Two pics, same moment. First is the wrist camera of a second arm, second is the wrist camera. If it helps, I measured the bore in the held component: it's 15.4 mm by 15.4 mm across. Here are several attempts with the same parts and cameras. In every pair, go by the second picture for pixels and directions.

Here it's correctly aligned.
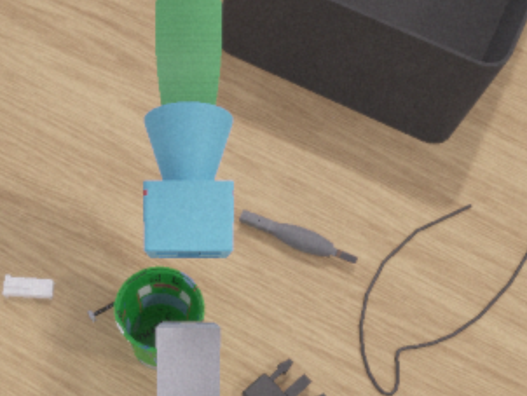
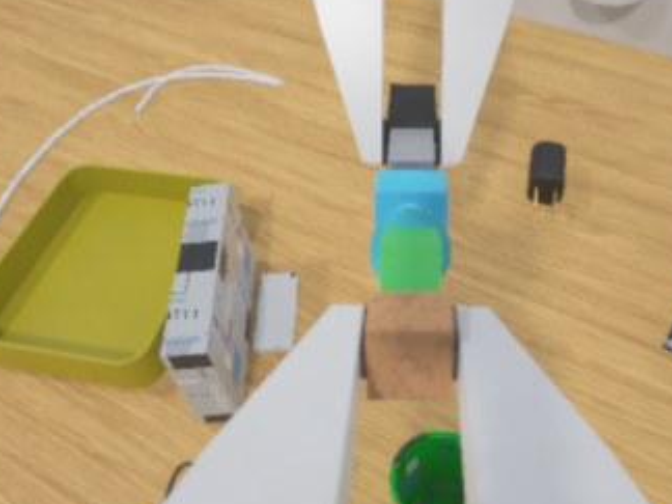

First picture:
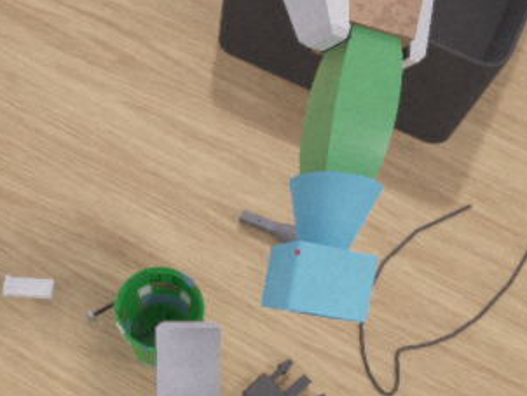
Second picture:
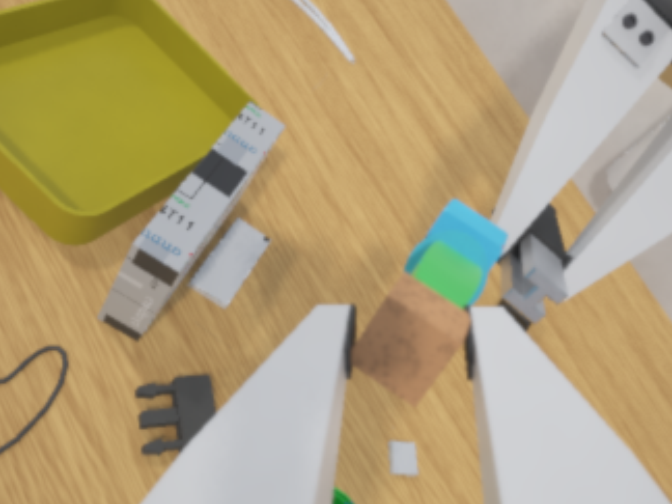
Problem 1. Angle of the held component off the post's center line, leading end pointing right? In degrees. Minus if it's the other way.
6.6
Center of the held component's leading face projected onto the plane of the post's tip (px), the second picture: (463, 239)

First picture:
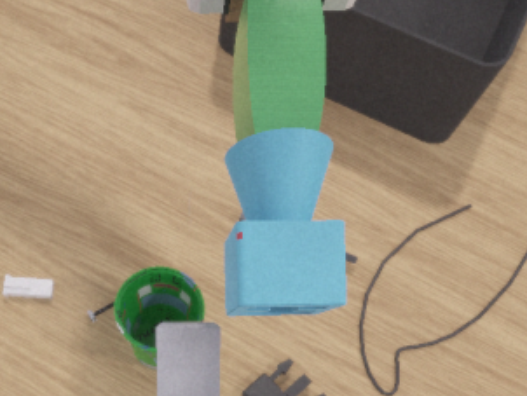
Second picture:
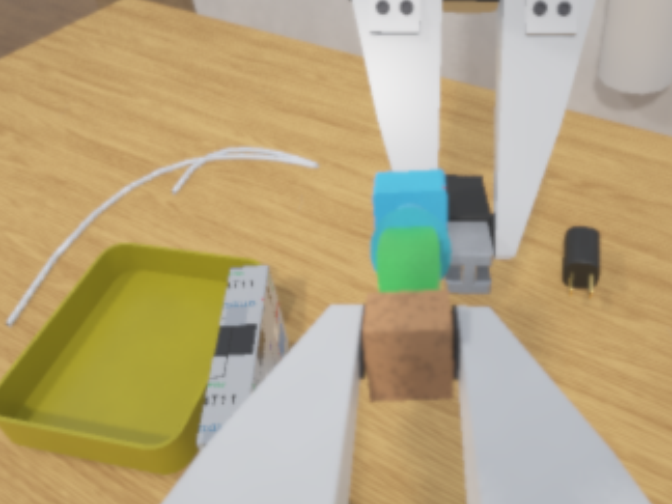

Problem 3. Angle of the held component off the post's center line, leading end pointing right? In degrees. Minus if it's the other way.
-1.0
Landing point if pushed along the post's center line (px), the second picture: (411, 198)

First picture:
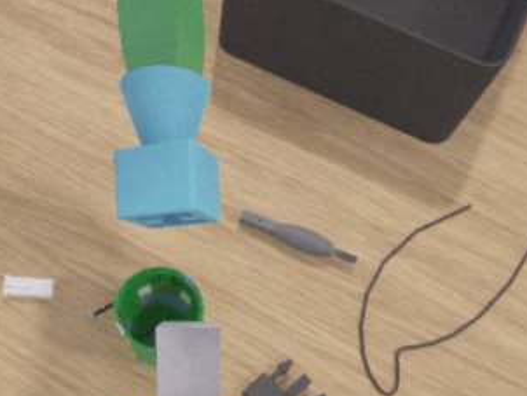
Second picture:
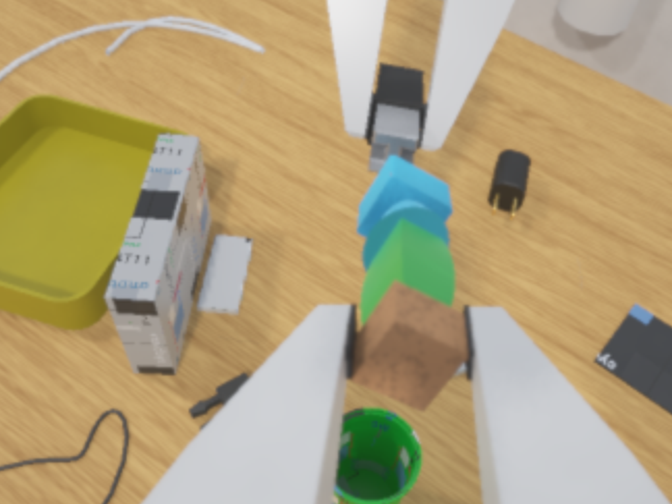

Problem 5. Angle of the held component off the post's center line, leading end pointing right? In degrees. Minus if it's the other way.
-1.8
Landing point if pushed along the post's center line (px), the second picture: (404, 165)
